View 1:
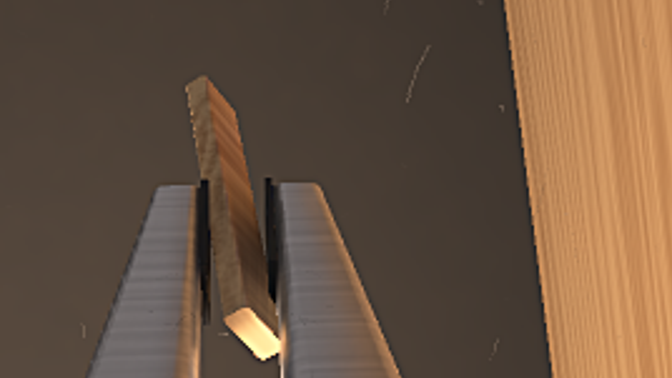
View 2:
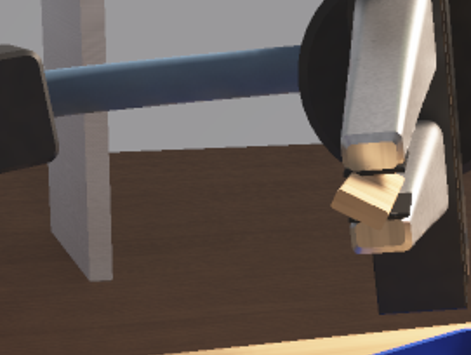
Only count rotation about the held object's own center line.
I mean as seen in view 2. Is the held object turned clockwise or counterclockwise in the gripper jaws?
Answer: Clockwise
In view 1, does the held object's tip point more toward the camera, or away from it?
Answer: Away
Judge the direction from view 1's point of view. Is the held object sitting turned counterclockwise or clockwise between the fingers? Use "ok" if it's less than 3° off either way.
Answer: Counterclockwise
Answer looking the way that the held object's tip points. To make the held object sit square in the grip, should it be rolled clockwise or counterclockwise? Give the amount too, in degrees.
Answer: Clockwise, 30.6°
